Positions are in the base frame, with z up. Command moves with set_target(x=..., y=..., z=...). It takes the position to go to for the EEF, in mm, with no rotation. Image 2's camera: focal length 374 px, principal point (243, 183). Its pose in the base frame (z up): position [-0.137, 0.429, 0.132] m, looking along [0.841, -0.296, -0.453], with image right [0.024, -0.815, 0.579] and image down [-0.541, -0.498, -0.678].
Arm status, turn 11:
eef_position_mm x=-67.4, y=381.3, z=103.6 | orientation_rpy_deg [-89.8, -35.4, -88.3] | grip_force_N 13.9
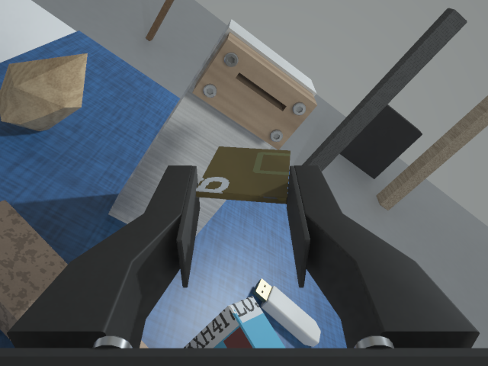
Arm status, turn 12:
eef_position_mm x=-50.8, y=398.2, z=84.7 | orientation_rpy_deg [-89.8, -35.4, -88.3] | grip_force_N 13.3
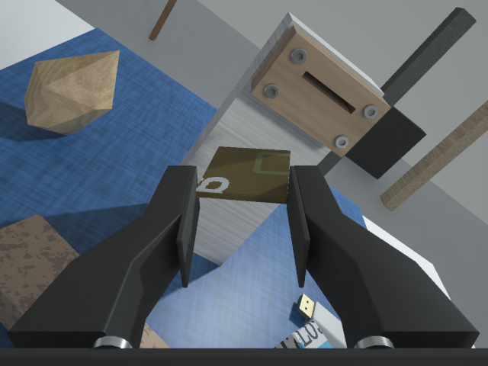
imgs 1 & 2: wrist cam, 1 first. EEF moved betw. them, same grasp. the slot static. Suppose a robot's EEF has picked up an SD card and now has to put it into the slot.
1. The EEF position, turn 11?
x=-67.4, y=381.3, z=103.6

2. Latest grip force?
13.3 N
